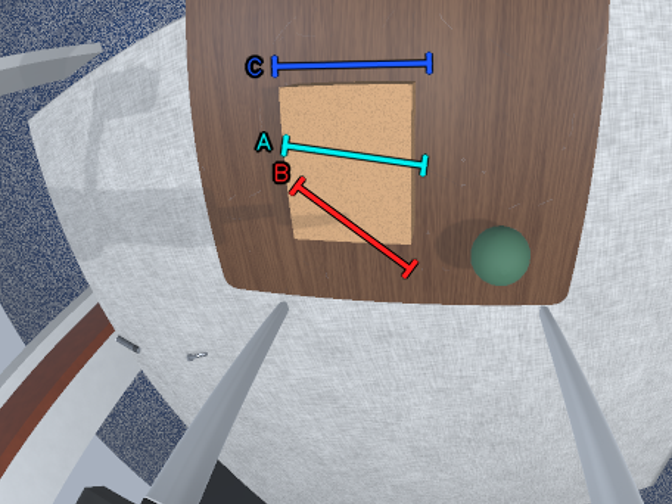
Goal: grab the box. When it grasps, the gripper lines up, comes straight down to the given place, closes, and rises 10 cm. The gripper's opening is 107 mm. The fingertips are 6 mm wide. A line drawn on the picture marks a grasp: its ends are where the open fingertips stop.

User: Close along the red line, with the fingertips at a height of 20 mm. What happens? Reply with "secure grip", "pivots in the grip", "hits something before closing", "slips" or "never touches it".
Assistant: hits something before closing
